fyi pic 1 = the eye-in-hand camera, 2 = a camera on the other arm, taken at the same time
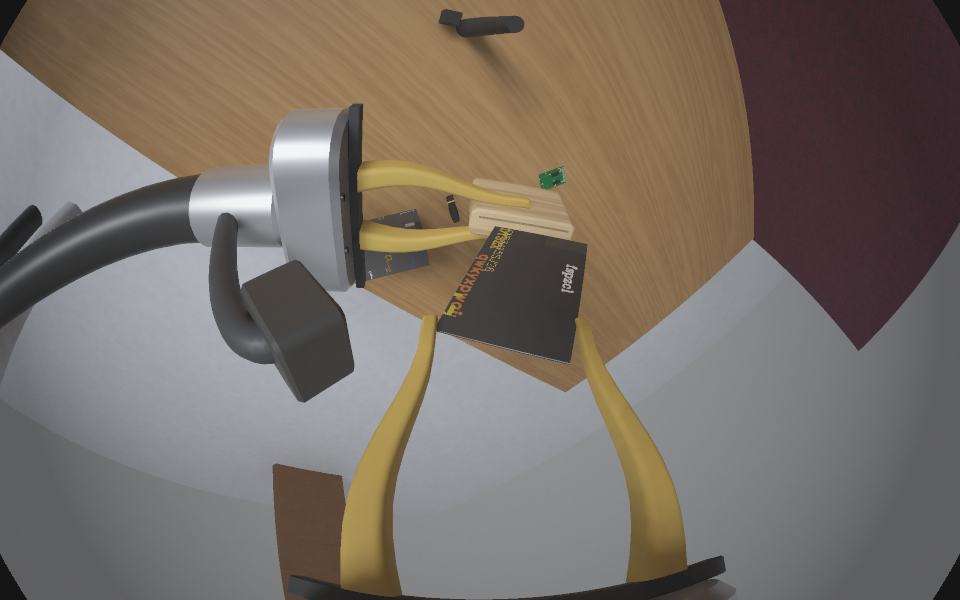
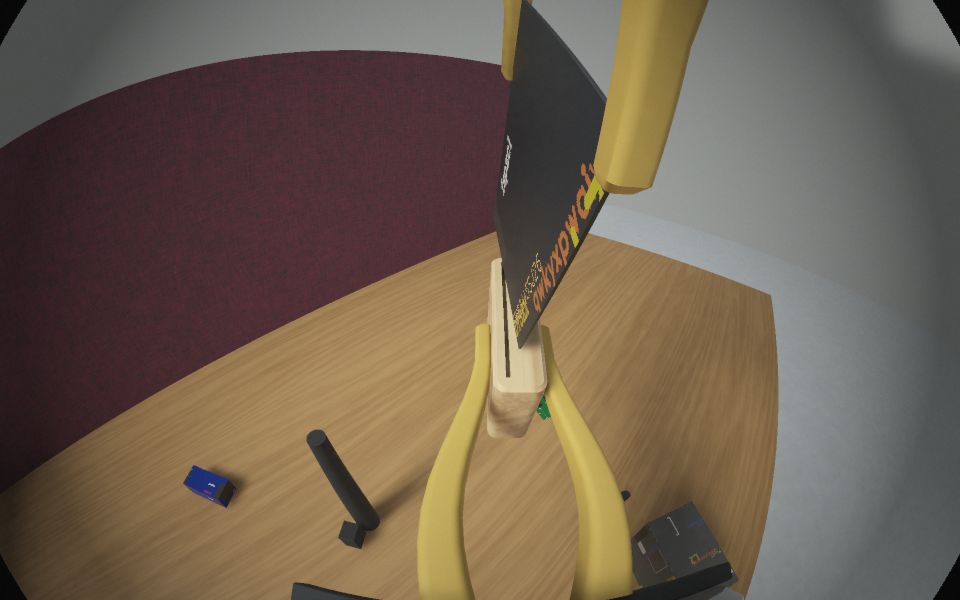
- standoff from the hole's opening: 9.6 mm

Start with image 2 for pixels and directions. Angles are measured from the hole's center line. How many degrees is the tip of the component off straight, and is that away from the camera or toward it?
17.9°, away from the camera

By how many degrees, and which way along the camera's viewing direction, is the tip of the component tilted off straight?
17.9° away from the camera
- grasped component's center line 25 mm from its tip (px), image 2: [515, 238]
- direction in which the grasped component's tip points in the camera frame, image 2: [-0.05, 0.40, 0.92]

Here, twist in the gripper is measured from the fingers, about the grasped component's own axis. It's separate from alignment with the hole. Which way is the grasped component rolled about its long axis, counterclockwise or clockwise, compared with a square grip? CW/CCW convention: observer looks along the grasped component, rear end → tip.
counterclockwise
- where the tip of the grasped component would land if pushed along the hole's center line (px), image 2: [504, 295]

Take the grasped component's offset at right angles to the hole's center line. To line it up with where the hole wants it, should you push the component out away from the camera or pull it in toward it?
Pull in

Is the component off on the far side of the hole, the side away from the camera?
Yes

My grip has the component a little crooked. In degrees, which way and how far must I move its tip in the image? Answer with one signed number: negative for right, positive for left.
-3.8°

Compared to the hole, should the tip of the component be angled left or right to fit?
Right.
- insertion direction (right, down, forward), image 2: [-0.03, 0.67, 0.74]
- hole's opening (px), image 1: [525, 224]
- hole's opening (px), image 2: [505, 311]
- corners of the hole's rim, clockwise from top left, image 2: [501, 263], [504, 263], [510, 374], [505, 374]
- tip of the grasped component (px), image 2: [506, 277]
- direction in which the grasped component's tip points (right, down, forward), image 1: [0.31, -0.63, 0.71]
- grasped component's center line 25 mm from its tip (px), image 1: [532, 258]
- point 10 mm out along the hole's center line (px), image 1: [527, 233]

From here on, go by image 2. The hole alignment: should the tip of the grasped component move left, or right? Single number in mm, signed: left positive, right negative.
-1.1

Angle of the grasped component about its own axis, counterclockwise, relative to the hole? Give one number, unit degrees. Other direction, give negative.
+9.3

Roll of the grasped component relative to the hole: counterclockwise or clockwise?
counterclockwise
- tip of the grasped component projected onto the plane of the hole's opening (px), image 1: [538, 226]
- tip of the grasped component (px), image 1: [540, 235]
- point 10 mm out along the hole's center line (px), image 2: [507, 292]
